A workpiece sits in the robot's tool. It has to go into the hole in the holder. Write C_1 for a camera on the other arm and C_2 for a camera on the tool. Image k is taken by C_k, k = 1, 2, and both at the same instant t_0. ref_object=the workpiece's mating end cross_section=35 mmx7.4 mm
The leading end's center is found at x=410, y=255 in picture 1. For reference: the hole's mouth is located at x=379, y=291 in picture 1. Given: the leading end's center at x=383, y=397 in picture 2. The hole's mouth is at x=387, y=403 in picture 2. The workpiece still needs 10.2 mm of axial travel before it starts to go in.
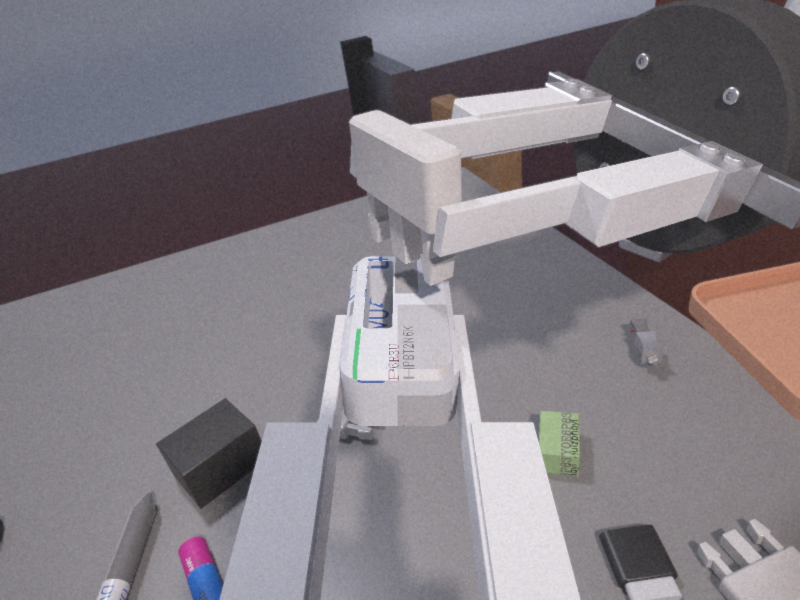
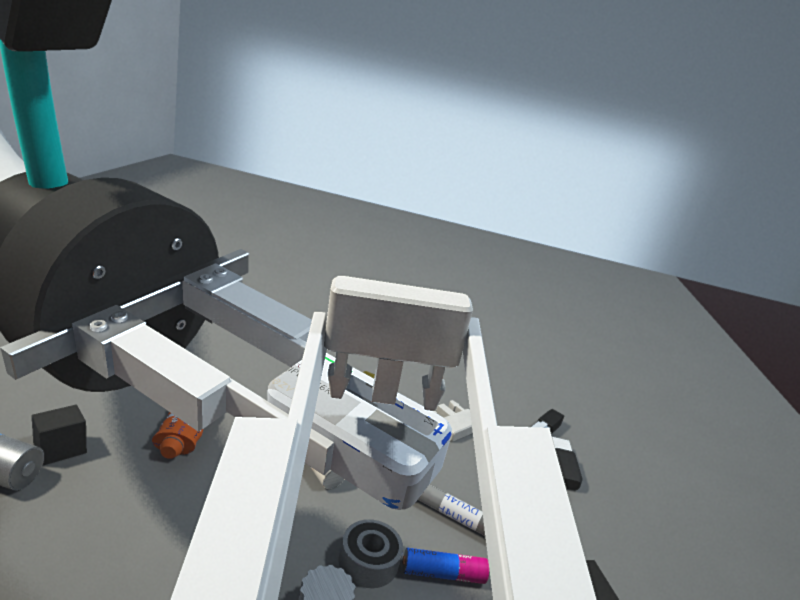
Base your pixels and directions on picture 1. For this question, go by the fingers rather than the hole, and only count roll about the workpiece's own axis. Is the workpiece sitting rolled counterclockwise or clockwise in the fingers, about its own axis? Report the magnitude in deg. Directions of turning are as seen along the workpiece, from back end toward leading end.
Counterclockwise, 1°
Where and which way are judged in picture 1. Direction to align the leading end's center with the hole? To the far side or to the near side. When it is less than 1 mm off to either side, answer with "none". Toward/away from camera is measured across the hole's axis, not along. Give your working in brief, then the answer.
Picture 1: leading end at x=410, y=255, hole at x=379, y=291
Picture 2: leading end at x=383, y=397, hole at x=387, y=403
Let g be the gap along the axis, d the offset away from picture 1's camera, and s the offset to the right in picture 1
s ≈ 8.8 mm
In picture 1 it looks 9.8 mm out along the axis: 0.84 g + 0.54 d - 0.02 s = 9.8
In picture 2 it looks -1.4 mm across the axis (right is positive): 0.91 d - 0.42 s = -1.4
Solving: g = 10.3 mm, d = 2.5 mm
Answer: Near side
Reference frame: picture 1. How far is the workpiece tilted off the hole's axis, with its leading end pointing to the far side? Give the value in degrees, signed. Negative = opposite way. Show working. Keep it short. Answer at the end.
Leading end at x=410, y=255
30 mm back along its center line: x=402, y=153
If it were straight, that would be at x=411, y=151
The difference has a component of 1.8 px to the near side
At about 1.35 px/mm, that's 1.8 / 1.35 = 1.3 mm
Its back end leans asin(1.3 / 30) = 2° that way, so its leading end points to the far side
Answer: +2
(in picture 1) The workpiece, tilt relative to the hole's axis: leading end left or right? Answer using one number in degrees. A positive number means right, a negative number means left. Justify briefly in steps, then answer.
Leading end at x=410, y=255
30 mm back along its center line: x=402, y=153
If it were straight, that would be at x=411, y=151
The difference has a component of 9.5 px left
At about 3.99 px/mm, that's 9.5 / 3.99 = 2.4 mm
Its back end leans asin(2.4 / 30) = 5° that way, so its leading end points right
Answer: +5
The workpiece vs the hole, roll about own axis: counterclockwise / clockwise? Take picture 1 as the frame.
Counterclockwise
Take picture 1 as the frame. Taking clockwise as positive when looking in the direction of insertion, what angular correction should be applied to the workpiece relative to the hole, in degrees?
31°
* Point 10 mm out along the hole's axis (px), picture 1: x=378, y=261
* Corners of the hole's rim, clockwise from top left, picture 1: x=368, y=260, x=393, y=260, x=392, y=328, x=362, y=328
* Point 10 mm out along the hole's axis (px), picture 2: x=391, y=379
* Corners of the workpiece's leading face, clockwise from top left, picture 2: x=332, y=383, x=434, y=396, x=435, y=411, x=330, y=397
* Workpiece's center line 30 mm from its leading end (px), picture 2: x=399, y=309
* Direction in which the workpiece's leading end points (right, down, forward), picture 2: [-0.16, 0.88, 0.44]
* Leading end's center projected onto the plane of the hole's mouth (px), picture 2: x=378, y=421
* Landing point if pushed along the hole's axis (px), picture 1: x=409, y=286
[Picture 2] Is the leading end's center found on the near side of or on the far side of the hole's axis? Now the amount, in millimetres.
Near side, 9.0 mm
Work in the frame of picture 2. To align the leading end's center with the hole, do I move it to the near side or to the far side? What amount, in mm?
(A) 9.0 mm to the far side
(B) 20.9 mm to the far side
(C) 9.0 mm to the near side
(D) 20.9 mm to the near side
A
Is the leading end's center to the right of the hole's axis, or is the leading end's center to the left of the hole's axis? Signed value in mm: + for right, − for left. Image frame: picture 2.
-1.5
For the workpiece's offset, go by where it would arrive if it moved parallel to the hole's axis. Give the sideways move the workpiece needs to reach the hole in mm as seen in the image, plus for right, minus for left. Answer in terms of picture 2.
+1.5 mm
